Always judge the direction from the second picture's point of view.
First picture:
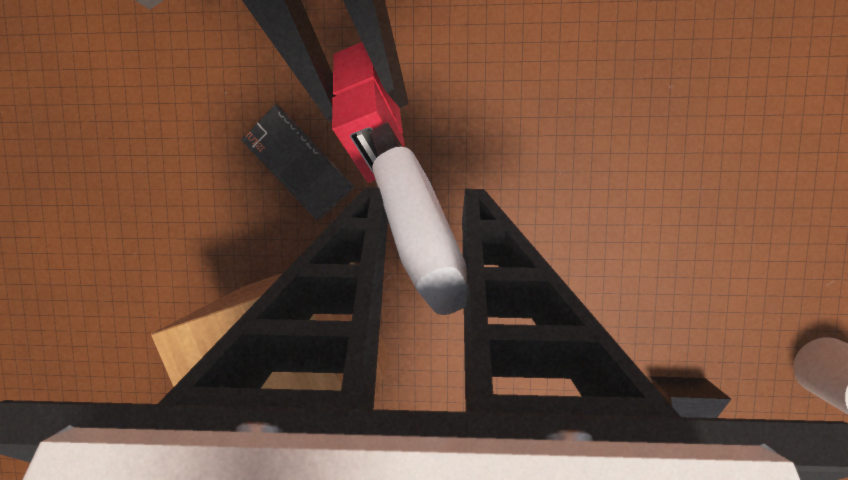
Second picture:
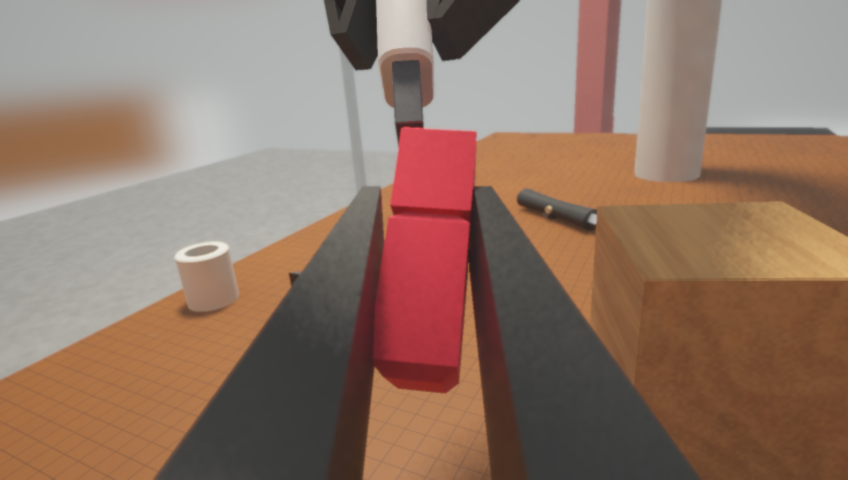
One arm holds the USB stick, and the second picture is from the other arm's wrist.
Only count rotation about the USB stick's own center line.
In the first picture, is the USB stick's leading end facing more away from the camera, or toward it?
away

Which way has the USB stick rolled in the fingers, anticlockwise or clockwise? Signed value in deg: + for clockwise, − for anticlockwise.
+24
